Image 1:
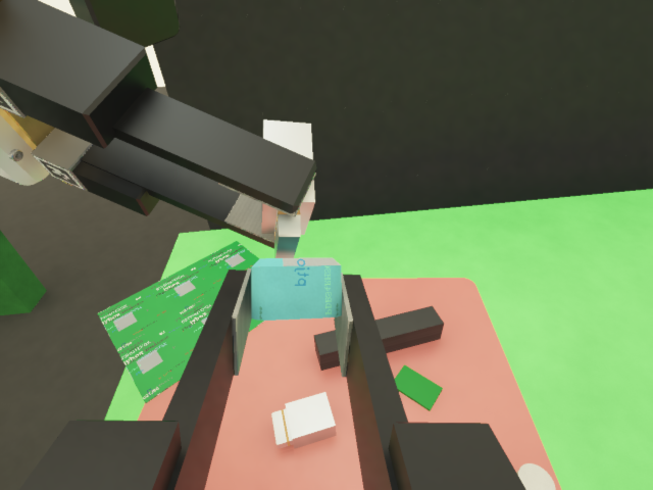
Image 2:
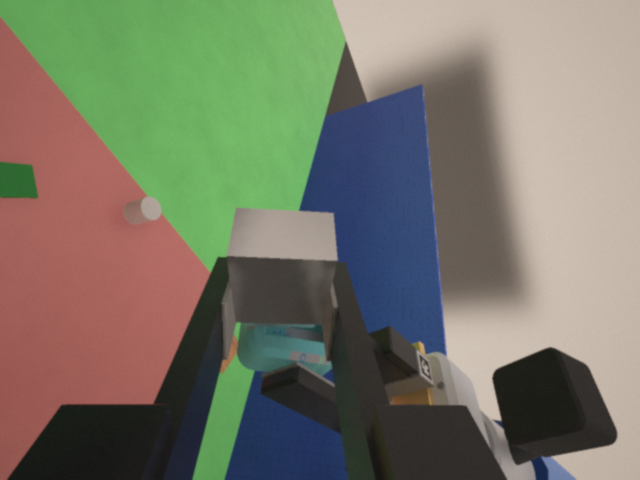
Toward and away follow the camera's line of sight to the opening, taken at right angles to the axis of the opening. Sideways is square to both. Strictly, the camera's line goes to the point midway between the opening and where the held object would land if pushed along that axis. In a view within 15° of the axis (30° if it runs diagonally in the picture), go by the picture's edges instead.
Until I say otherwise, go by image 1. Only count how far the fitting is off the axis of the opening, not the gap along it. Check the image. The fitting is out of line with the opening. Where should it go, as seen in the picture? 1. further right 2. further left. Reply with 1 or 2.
1

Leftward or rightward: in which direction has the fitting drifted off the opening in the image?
Leftward

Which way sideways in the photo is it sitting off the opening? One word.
left

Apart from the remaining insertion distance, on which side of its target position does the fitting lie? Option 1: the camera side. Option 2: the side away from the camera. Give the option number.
2

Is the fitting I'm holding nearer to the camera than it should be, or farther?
It's farther than it should be.

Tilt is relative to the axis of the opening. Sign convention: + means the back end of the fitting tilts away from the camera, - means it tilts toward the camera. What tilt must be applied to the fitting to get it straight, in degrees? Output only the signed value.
-17

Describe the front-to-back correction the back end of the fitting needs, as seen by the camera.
Leaning toward the camera
